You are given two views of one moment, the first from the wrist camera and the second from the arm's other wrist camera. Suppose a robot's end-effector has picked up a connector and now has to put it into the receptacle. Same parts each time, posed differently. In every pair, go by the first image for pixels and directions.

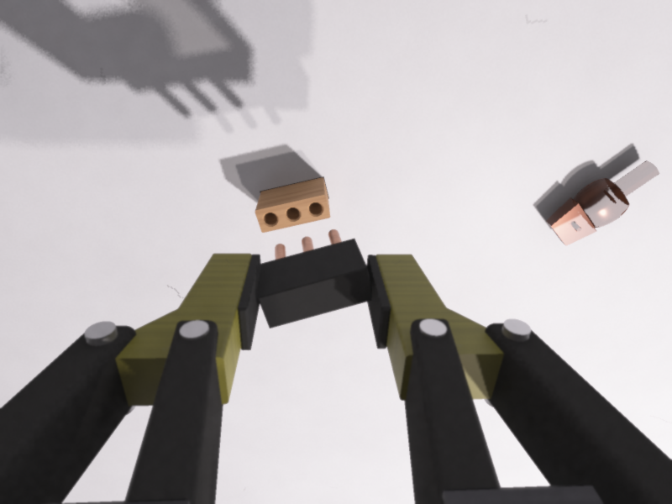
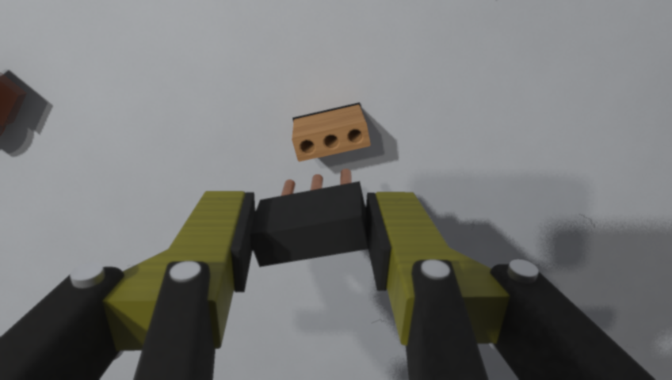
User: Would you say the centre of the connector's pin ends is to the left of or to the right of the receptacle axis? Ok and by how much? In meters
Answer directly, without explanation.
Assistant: 0.005 m right

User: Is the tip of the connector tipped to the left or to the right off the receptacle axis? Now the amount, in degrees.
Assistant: 5° left

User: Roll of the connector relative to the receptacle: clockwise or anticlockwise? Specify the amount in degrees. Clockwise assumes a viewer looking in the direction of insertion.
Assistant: 0°

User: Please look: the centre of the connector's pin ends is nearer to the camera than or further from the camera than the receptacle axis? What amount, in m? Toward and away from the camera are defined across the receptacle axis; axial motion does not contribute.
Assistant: 0.002 m nearer
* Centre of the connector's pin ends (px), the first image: x=306, y=241
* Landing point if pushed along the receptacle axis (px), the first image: x=307, y=209
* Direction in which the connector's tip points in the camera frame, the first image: [-0.15, -0.45, 0.88]

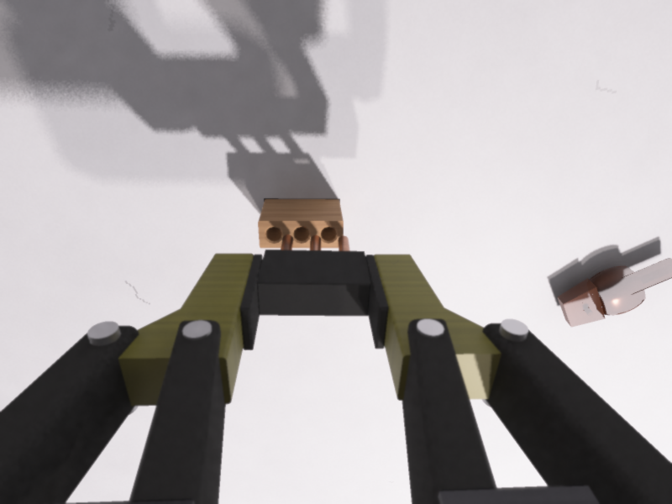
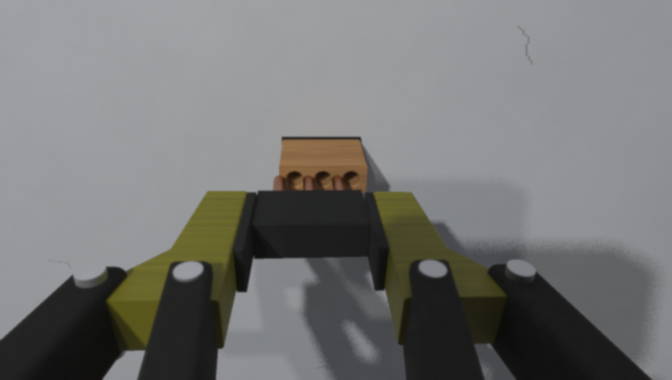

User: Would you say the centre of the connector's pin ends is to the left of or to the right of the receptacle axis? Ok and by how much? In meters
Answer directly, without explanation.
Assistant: 0.004 m right

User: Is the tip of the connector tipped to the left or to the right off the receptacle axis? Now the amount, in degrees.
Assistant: 1° right

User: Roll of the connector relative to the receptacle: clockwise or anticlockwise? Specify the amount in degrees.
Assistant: 1° clockwise

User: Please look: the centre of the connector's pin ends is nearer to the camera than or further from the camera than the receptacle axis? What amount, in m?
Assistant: 0.001 m further
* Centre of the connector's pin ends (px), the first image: x=315, y=239
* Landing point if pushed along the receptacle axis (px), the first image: x=315, y=237
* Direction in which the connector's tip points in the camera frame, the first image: [-0.03, -0.47, 0.88]

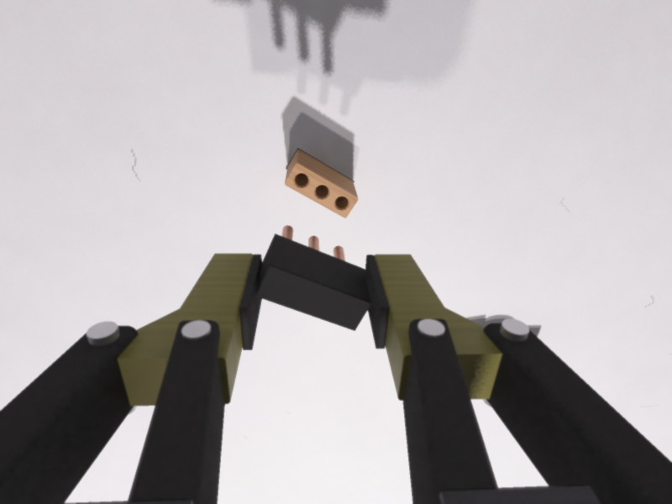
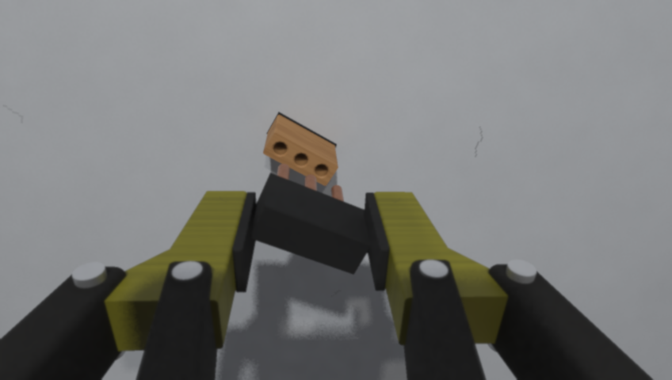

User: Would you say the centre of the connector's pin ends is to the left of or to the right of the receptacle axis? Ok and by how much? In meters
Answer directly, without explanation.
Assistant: 0.003 m left

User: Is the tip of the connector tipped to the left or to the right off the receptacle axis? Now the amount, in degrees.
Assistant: 0°

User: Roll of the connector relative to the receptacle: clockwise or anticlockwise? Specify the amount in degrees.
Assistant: 6° anticlockwise

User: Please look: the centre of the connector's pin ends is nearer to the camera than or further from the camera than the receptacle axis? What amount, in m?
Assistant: 0.006 m further
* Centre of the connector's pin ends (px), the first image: x=313, y=240
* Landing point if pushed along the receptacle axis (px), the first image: x=313, y=207
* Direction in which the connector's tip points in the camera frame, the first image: [-0.06, -0.46, 0.88]

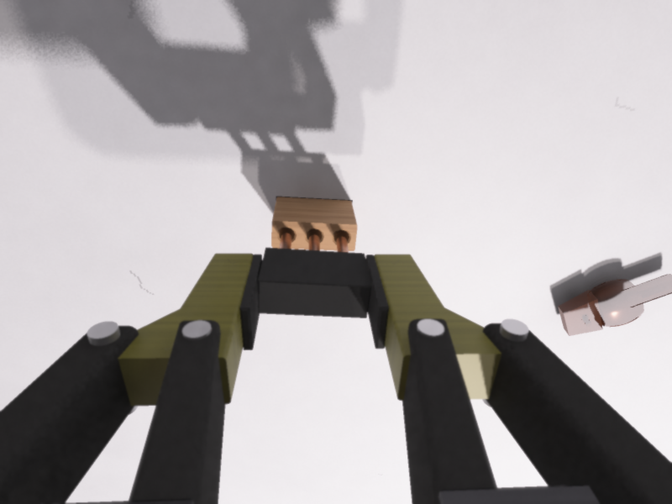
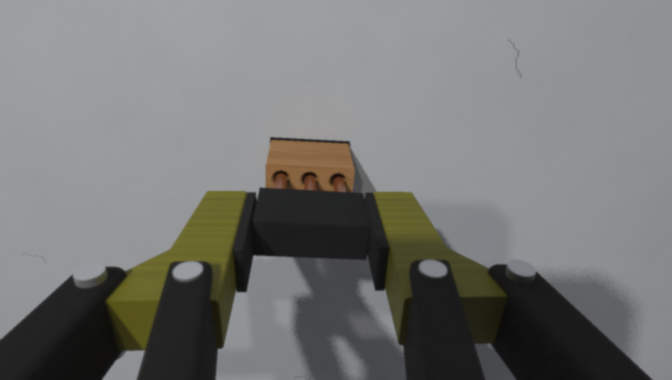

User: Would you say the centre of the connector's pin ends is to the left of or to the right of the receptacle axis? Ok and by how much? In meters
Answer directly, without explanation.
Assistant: 0.000 m

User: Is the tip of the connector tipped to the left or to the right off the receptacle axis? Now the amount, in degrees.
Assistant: 0°

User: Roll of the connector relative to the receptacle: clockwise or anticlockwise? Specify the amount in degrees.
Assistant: 1° clockwise

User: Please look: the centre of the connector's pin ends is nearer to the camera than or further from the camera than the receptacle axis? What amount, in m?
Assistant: 0.001 m further
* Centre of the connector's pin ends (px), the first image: x=314, y=239
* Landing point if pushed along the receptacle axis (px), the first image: x=314, y=238
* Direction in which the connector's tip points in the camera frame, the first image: [-0.05, -0.48, 0.88]
